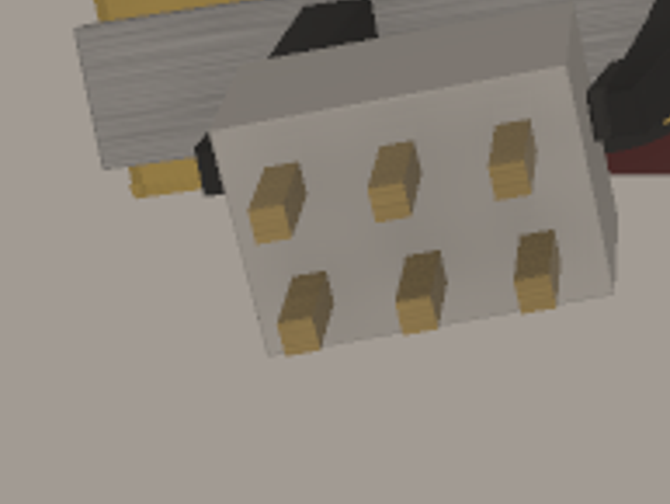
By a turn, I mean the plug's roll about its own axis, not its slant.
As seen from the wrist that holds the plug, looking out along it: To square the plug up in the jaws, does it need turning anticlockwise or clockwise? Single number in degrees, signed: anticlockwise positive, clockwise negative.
1

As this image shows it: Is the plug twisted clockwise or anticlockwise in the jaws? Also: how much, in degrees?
1° anticlockwise

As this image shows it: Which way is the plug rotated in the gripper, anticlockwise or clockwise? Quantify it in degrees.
1° anticlockwise
